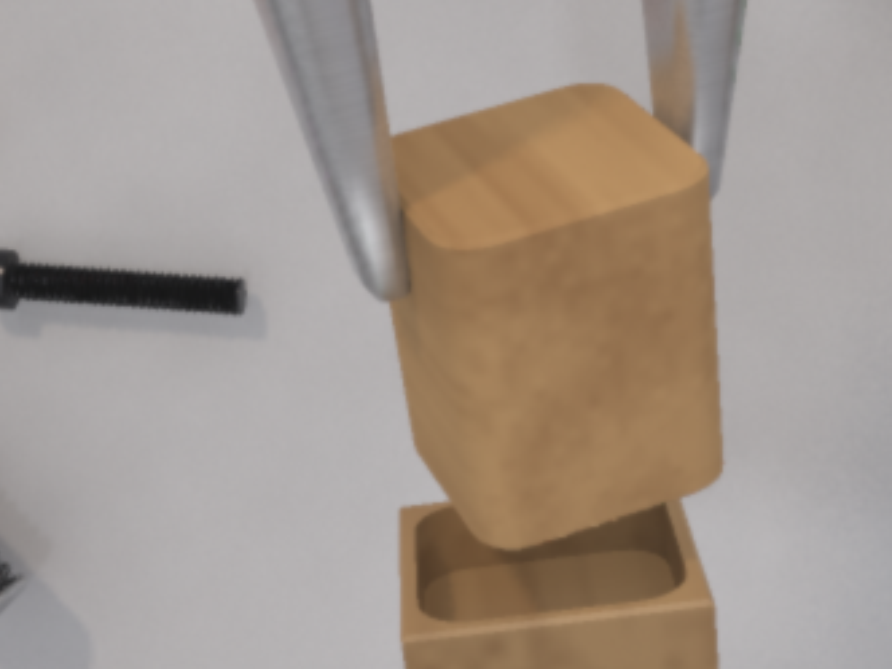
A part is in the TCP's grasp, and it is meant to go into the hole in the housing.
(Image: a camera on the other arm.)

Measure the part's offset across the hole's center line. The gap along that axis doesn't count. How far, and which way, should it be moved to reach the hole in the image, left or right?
2 mm left
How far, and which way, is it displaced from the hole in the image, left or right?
2 mm right
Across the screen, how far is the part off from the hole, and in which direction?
2 mm to the right
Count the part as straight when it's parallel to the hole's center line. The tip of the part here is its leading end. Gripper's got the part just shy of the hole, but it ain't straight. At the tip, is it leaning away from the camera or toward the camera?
Away
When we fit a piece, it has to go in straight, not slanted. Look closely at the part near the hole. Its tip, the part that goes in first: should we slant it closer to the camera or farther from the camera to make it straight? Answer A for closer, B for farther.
A
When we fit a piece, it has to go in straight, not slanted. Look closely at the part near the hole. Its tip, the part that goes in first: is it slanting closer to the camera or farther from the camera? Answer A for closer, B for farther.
B
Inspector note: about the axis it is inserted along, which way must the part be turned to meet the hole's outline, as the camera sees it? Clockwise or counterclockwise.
clockwise
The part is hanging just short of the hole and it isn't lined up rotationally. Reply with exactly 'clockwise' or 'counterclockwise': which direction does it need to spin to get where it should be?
clockwise
